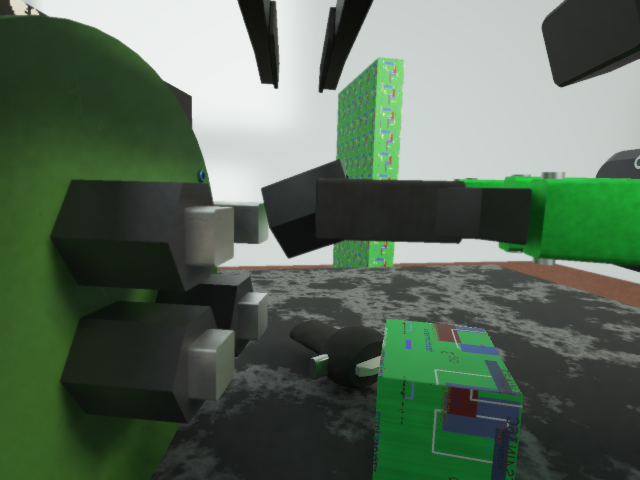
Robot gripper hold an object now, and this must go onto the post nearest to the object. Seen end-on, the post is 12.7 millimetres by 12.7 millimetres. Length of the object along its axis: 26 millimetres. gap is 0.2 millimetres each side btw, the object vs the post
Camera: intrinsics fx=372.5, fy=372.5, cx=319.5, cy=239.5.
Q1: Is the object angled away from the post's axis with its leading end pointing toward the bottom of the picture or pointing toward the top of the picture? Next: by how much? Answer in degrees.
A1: down, 21°
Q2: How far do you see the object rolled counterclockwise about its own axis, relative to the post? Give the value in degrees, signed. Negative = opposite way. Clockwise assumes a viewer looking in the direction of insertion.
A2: 5
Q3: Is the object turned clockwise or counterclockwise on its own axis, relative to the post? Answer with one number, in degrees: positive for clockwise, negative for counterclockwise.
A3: -5
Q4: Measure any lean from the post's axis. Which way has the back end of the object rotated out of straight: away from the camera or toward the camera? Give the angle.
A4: Toward the camera, 4°
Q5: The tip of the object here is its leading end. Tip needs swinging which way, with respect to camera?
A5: Toward the camera.
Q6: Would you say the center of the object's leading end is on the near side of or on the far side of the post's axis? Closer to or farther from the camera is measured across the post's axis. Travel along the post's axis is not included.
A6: far side
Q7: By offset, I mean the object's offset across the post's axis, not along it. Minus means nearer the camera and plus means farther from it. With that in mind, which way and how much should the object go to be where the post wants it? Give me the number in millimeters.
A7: -2.1 mm
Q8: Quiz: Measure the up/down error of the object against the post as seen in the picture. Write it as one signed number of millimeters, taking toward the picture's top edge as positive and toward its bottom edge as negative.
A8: +0.8 mm
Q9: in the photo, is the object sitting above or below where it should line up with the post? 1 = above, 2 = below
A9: 1
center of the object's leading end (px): [278, 220]
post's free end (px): [263, 222]
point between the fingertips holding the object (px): [321, 205]
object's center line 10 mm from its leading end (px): [306, 210]
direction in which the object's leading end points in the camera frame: [-0.93, 0.31, 0.17]
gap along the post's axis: 4.5 mm
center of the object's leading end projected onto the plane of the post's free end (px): [265, 220]
